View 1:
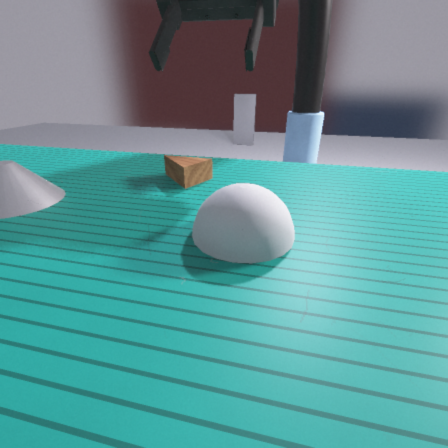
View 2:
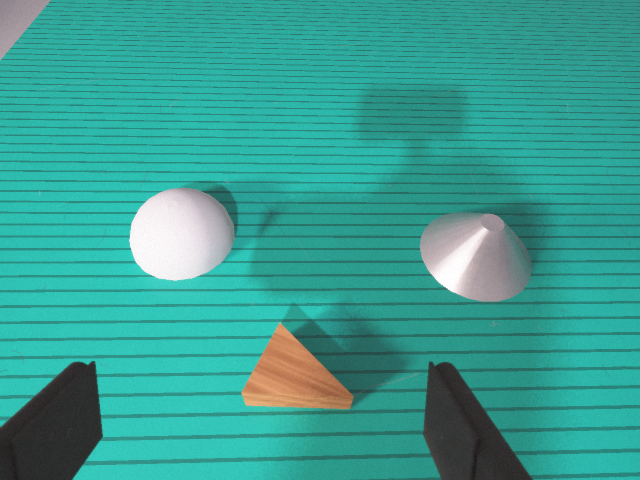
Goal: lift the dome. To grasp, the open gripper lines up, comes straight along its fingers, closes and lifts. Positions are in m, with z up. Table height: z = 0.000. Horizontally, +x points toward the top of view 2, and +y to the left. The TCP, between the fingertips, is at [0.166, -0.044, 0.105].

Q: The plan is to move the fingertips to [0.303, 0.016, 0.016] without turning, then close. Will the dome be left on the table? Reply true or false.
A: false

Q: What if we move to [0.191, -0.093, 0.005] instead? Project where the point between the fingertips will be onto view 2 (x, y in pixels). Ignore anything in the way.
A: [382, 411]
